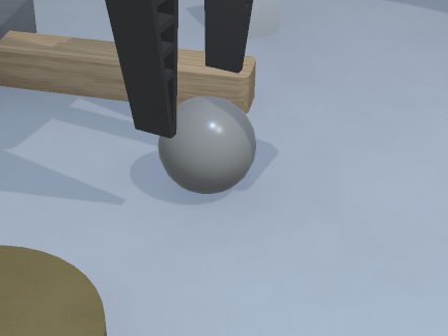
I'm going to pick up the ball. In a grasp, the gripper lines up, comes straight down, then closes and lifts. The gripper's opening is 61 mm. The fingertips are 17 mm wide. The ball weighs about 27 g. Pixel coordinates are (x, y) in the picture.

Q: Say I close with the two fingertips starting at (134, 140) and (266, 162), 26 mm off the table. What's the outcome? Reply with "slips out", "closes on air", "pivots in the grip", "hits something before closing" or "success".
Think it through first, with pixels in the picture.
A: Way in: clear.
The fingers overlap it by 18 mm from their tips.
Width at the pads: 42 mm
Once gripped, the pads press on it about 15° from head-on.
Weight: about 27 g
Center of mass: (207, 145), 12 mm horizontally from the middle of where it's gripped
The pads can hold that.
Answer: success
